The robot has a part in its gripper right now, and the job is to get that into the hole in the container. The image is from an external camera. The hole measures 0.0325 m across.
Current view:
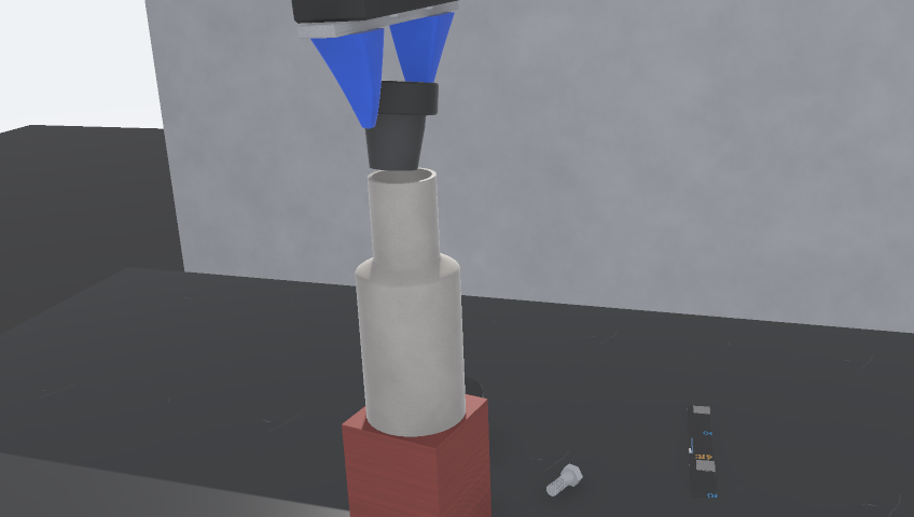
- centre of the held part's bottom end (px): (393, 168)
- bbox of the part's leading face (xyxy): [369, 165, 417, 170]
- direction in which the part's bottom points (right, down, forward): [-0.04, 0.98, 0.20]
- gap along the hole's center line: 3.4 mm
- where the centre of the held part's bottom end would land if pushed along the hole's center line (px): (393, 174)
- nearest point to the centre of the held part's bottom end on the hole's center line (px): (401, 169)
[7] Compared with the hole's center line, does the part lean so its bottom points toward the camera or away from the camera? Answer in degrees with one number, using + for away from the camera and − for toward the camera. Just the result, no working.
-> -8
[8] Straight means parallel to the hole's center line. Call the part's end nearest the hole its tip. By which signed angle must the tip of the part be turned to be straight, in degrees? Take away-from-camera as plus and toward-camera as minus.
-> +8°
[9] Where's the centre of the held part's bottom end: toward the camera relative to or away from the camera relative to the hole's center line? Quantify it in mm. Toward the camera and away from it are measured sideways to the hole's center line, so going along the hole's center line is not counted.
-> Unclear from this view: somewhere between 3.0 mm toward and 8.0 mm away. I'd look again from closer, or from another side.
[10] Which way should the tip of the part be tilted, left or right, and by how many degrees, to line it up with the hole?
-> Right, 5 degrees
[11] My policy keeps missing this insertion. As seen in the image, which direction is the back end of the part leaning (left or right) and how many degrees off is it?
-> Right, 5 degrees
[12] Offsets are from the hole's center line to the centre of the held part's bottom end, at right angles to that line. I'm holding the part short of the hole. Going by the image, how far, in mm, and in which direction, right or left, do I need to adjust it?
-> 4.1 mm, right
